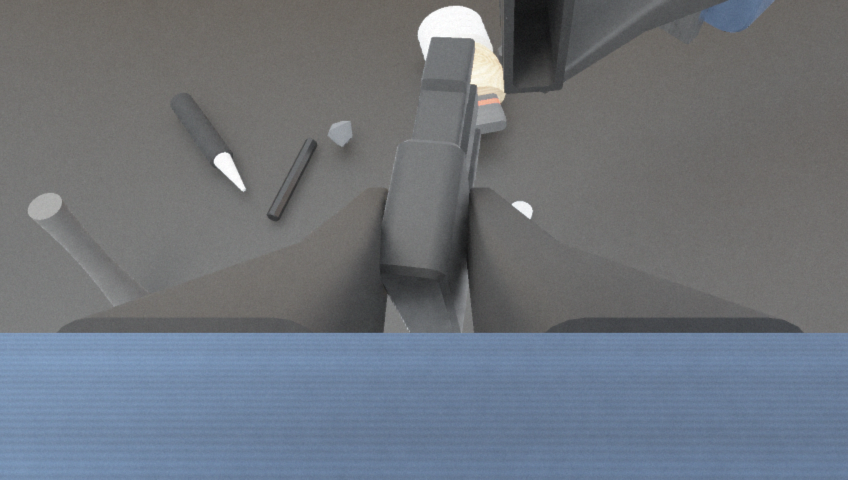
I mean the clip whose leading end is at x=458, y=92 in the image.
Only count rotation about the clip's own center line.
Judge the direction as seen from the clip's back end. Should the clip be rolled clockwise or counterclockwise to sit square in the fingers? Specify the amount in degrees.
6 degrees clockwise
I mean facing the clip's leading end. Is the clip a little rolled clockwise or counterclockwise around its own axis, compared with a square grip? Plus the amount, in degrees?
6 degrees clockwise
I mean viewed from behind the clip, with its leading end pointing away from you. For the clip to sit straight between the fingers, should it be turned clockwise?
Yes
